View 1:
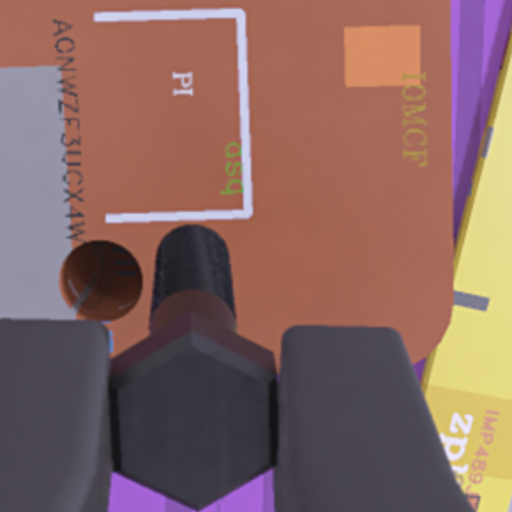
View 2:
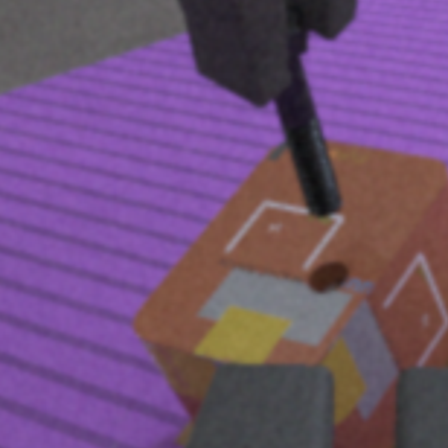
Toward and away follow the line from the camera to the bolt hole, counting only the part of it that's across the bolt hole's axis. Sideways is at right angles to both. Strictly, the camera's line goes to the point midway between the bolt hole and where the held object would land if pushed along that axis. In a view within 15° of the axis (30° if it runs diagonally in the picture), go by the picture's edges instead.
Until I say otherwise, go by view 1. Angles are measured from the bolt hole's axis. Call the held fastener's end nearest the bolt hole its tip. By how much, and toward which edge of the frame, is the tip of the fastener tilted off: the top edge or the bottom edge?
5° toward the top edge

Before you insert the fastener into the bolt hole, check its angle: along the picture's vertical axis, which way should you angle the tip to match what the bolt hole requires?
Down

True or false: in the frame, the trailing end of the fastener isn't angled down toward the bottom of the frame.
False

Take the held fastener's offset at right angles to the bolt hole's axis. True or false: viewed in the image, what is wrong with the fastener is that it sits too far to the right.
True

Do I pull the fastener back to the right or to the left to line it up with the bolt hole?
left

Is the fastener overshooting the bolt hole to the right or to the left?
right

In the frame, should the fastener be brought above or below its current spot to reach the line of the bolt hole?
Below

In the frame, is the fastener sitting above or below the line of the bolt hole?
Above

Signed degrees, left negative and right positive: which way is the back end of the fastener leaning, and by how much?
+3°

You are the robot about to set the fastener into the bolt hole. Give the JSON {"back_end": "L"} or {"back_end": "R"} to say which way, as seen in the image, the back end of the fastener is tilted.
{"back_end": "R"}
